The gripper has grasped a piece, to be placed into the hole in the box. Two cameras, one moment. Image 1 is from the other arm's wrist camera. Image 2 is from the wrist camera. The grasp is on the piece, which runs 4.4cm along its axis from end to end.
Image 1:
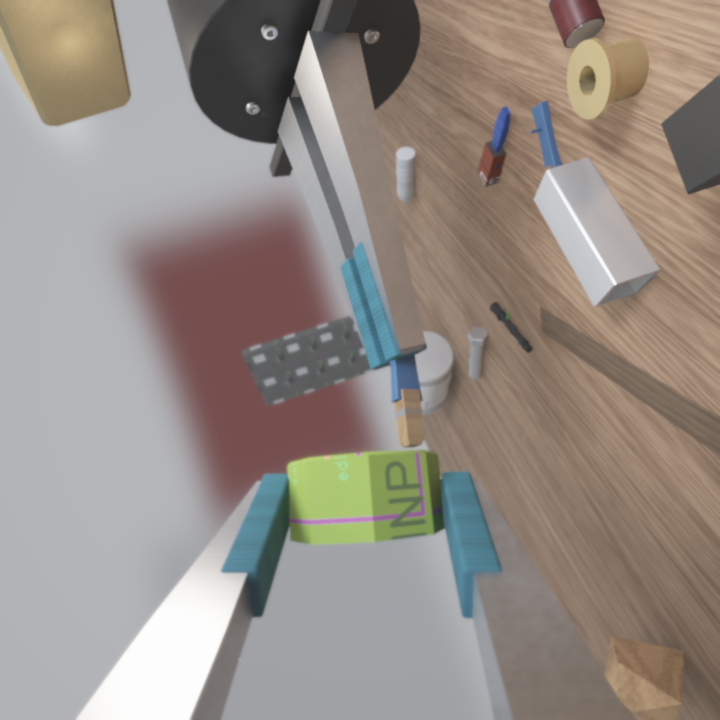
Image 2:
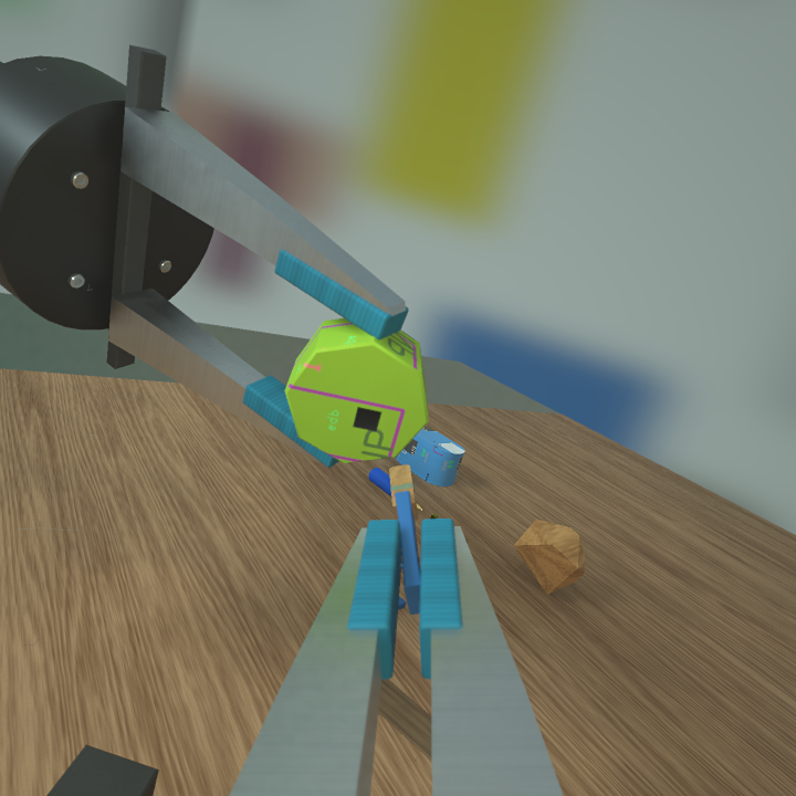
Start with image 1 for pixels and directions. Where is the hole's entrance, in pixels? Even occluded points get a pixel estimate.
x=373, y=457
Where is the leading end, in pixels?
x=412, y=446
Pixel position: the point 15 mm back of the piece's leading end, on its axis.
x=406, y=398
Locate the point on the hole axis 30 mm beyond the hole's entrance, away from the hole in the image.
x=365, y=352
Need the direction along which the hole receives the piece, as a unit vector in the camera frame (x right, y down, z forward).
[0.07, 0.97, -0.25]
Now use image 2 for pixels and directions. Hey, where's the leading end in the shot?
x=400, y=471
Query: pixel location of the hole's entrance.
x=367, y=419
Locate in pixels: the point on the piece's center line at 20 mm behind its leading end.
x=406, y=521
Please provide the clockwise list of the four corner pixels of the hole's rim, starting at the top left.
x=357, y=406, x=381, y=411, x=376, y=431, x=352, y=426
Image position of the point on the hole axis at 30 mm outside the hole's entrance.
x=360, y=490
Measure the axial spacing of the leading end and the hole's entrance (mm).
3.2
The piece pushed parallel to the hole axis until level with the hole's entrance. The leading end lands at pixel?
x=400, y=464
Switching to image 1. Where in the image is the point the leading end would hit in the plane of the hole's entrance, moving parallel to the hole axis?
x=413, y=456
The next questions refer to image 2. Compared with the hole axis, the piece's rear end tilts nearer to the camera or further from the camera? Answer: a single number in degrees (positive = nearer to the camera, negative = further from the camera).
-1
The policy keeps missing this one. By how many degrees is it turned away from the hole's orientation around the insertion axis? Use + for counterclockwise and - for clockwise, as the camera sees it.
23°
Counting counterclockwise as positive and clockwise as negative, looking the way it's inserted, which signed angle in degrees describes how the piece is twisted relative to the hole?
23°
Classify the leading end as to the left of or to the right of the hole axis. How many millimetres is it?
10.1 mm right
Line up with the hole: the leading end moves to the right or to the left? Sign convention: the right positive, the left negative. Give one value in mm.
-10.1
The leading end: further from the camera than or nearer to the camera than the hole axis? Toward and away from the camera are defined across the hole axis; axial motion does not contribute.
Further
